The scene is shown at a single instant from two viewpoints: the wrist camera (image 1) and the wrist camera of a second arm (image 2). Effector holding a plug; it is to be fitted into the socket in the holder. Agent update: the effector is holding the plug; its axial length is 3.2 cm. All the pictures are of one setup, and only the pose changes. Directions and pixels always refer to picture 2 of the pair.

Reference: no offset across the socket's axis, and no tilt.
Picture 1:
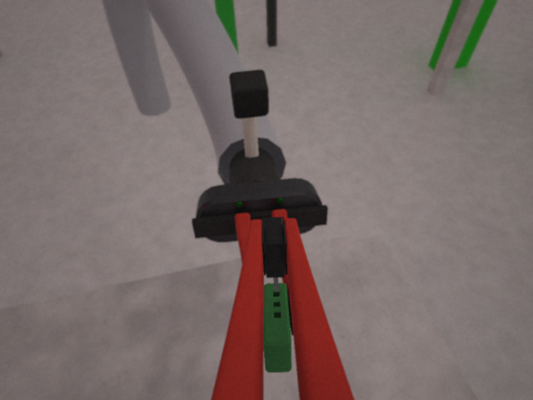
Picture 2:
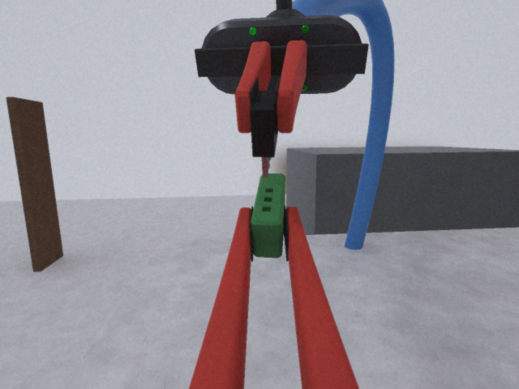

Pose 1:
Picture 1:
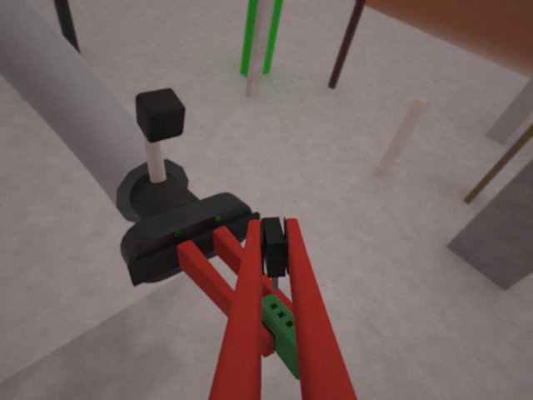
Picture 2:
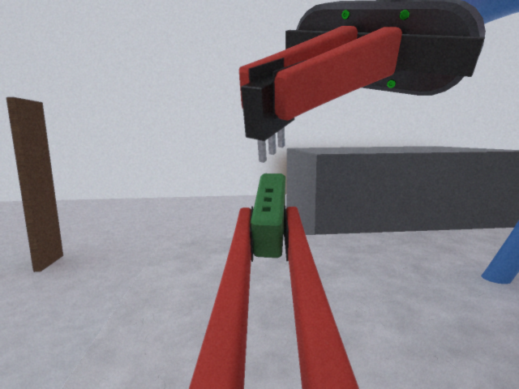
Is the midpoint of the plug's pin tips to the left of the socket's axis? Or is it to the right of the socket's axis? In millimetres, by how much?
right, 3 mm
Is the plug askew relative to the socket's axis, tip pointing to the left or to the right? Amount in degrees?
right, 1.3°
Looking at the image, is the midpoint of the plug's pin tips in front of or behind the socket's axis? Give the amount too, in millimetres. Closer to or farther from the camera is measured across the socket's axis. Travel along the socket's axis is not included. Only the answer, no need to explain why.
in front, 2 mm
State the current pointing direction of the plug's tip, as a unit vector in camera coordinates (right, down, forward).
[0.07, 0.83, 0.55]

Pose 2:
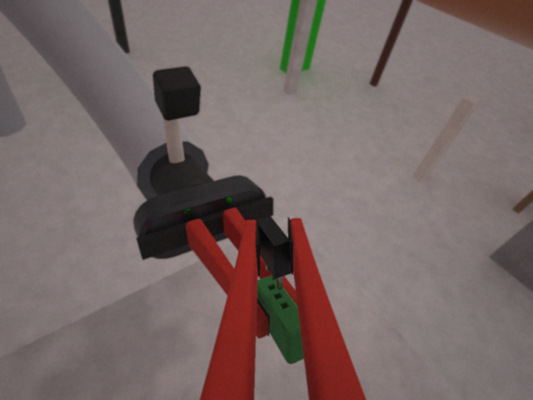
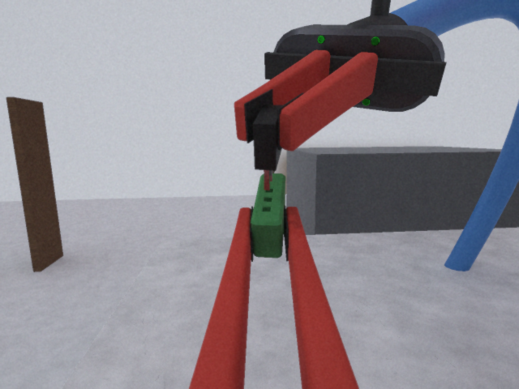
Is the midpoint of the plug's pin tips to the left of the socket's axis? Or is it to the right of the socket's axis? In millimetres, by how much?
right, 1 mm
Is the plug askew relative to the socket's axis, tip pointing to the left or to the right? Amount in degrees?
left, 1.0°
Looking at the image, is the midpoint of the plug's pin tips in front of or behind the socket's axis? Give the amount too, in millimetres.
in front, 2 mm
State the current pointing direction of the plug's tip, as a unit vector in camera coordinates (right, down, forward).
[0.03, 0.85, 0.53]

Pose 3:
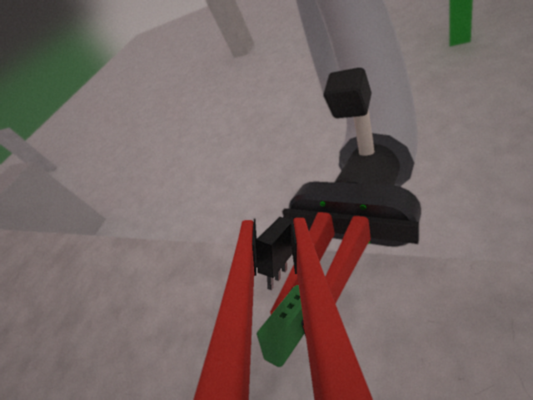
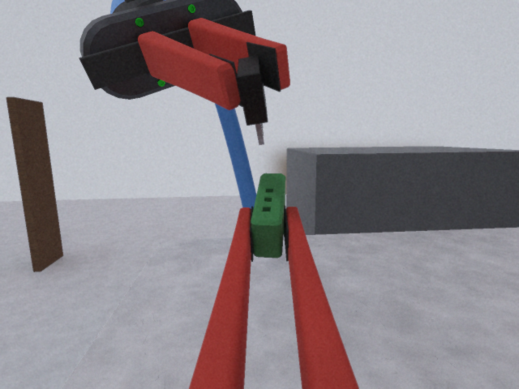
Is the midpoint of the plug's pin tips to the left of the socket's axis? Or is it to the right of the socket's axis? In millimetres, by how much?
left, 2 mm
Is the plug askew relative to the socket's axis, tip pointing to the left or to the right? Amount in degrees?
right, 7.0°
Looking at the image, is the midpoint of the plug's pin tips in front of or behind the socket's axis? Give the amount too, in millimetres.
behind, 10 mm
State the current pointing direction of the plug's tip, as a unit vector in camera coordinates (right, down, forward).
[0.16, 0.77, 0.61]

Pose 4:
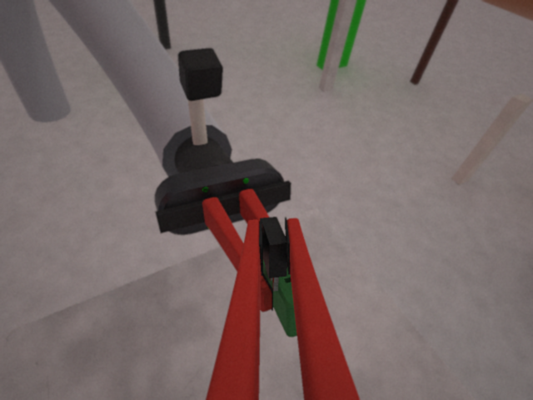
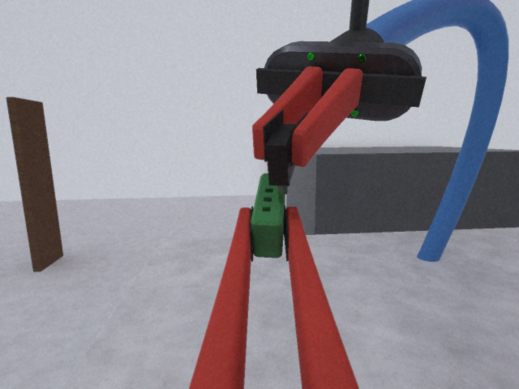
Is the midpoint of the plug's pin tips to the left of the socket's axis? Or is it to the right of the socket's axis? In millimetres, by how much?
right, 8 mm
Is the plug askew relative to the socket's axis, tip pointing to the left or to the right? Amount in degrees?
right, 2.7°
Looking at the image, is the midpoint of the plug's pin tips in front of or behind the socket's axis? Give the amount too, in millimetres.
behind, 4 mm
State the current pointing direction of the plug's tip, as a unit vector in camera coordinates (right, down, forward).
[0.09, 0.84, 0.53]

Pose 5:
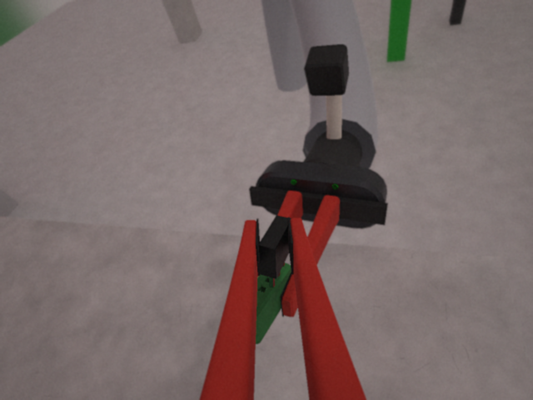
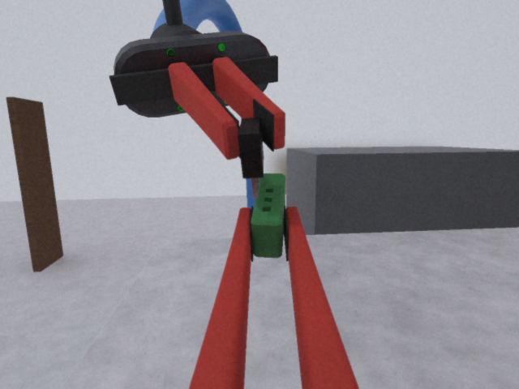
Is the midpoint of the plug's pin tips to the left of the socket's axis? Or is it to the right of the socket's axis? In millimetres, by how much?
left, 6 mm
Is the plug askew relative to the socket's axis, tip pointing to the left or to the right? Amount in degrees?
right, 2.2°
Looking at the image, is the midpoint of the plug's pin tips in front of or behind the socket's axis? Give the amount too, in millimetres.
behind, 1 mm
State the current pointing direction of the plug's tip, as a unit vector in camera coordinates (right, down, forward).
[0.08, 0.88, 0.47]
